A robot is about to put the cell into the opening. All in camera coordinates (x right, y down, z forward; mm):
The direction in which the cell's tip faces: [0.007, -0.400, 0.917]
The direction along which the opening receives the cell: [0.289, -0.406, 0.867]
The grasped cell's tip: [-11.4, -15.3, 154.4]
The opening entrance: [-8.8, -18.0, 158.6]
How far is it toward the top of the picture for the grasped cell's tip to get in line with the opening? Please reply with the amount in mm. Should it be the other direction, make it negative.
0.6
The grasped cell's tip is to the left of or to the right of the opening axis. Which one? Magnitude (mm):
1.0 mm left
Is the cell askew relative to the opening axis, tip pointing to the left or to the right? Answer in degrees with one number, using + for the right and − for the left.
-16
